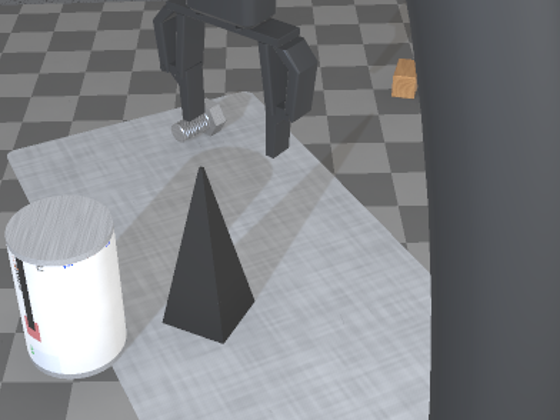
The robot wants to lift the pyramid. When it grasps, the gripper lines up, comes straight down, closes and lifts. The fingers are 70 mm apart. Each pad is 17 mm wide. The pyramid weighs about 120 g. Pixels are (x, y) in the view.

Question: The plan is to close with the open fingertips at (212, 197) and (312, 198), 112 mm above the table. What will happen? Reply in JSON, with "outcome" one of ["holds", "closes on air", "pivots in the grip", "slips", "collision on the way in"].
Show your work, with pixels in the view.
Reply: Way in: a finger hits the pyramid at (201, 169).
Answer: {"outcome": "collision on the way in"}
